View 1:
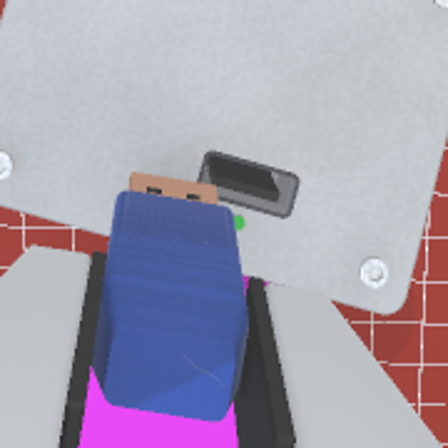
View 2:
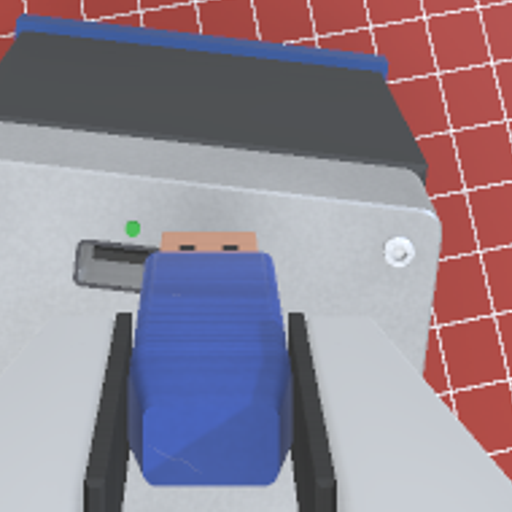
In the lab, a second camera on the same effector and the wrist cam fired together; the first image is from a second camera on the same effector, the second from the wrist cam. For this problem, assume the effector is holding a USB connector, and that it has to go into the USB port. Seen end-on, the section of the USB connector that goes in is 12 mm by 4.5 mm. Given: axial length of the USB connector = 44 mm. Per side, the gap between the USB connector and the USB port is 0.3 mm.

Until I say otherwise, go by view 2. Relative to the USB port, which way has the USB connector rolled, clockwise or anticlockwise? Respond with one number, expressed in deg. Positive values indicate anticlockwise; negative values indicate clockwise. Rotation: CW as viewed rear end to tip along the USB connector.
7

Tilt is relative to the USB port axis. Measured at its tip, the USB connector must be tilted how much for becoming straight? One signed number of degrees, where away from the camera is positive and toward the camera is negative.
-5°

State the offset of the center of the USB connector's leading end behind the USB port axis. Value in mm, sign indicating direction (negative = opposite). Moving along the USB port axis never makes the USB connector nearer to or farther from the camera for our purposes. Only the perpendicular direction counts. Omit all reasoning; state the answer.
-3.8
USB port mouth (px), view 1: (247, 184)
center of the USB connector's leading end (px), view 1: (171, 193)
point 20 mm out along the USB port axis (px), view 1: (265, 234)
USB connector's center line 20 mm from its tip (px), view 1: (170, 260)
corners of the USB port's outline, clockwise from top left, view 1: (209, 154), (296, 178), (286, 214), (199, 189)
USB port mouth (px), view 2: (128, 268)
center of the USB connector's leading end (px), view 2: (208, 248)
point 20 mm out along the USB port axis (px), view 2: (112, 357)
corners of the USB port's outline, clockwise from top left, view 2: (81, 243), (179, 254), (174, 292), (77, 281)
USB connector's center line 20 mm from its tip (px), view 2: (209, 319)
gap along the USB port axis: 0.4 mm
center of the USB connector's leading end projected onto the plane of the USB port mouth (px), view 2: (208, 247)
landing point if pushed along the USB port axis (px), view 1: (171, 193)
